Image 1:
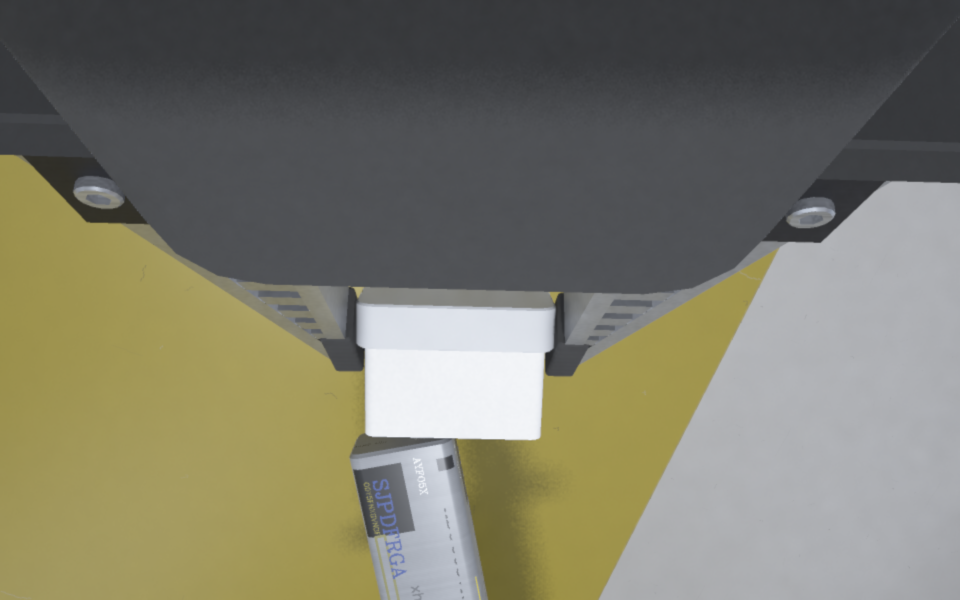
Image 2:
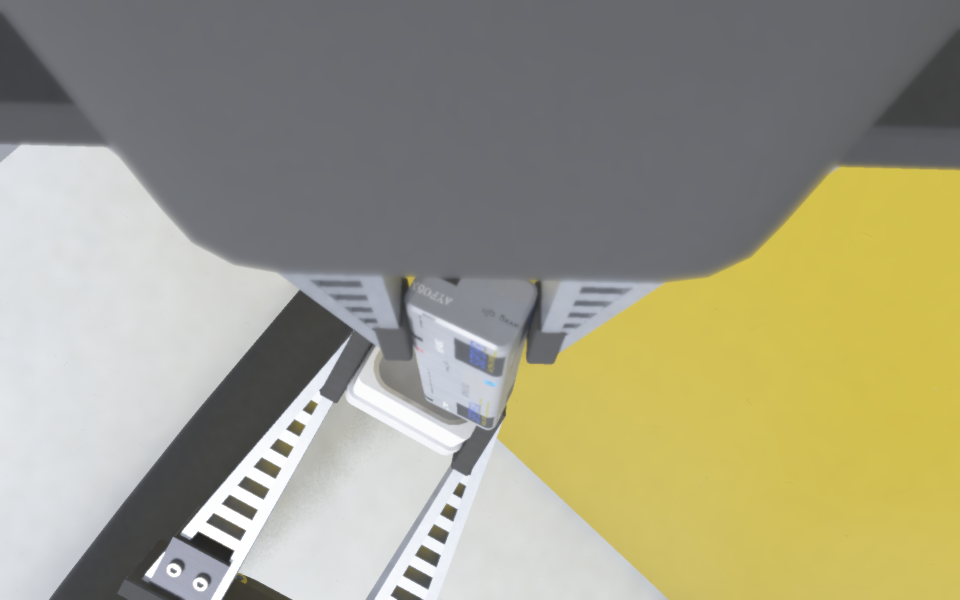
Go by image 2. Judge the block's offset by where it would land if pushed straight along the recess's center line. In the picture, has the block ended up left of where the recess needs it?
No
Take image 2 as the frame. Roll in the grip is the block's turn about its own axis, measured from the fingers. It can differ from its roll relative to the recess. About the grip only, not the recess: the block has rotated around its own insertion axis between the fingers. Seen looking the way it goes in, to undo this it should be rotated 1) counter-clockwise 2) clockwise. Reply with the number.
1
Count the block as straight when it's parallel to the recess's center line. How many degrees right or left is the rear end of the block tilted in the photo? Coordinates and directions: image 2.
12.2° left.
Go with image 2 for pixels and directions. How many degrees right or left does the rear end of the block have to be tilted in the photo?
12.2° right.
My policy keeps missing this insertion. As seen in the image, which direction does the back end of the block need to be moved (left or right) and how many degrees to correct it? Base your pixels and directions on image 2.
Right, 12.2 degrees
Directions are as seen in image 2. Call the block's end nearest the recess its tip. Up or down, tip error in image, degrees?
Down 2.6°
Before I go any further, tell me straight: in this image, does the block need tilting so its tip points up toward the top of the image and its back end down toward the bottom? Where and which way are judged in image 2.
Yes
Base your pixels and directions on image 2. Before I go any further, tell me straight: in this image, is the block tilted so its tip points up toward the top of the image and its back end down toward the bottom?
No
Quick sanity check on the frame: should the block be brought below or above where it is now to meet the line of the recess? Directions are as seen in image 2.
Above
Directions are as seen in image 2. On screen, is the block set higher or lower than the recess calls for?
lower
